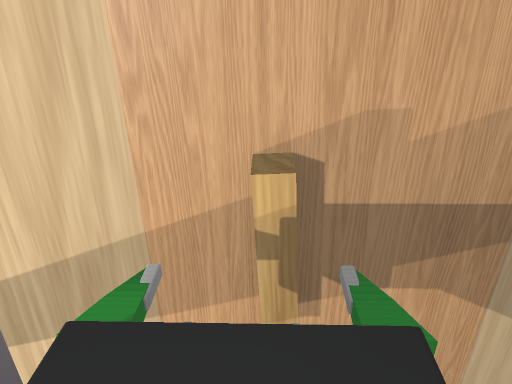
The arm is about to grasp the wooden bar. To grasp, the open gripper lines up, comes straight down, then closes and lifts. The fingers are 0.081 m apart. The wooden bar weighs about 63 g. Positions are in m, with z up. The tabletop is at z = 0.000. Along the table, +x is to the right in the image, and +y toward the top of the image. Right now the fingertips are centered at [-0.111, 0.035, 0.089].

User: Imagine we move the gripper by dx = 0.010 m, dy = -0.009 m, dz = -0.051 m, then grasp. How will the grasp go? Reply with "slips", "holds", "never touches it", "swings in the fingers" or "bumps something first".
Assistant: never touches it
